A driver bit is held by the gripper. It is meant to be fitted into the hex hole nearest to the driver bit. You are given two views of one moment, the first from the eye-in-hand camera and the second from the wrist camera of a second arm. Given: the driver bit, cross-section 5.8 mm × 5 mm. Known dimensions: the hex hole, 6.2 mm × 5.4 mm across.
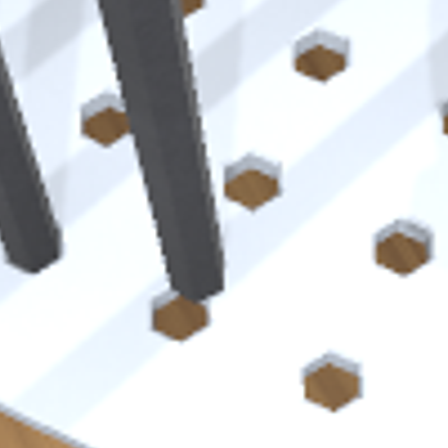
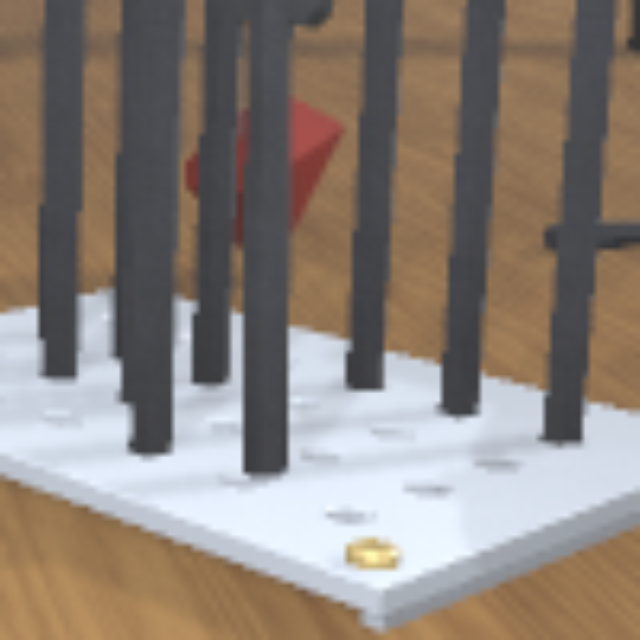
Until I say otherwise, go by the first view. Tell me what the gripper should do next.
Roll the driver bit 8° anticlockwise, as seen from its top. Move the driver bit 2.3 mm to the left and 2.9 mm toward the viewer. Then push it straight in.
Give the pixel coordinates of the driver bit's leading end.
[198, 277]
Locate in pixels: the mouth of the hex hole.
[179, 310]
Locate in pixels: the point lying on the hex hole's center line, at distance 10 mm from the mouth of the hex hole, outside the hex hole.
[172, 267]
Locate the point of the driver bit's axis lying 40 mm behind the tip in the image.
[150, 53]
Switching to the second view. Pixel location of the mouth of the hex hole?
[244, 480]
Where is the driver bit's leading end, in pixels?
[264, 472]
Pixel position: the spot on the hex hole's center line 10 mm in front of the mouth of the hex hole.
[247, 405]
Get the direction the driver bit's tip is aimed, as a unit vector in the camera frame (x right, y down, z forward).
[0.04, 0.98, 0.22]
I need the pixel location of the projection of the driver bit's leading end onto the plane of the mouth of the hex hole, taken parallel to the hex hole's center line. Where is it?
[264, 474]
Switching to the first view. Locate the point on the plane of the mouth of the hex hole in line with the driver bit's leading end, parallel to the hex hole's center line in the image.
[198, 278]
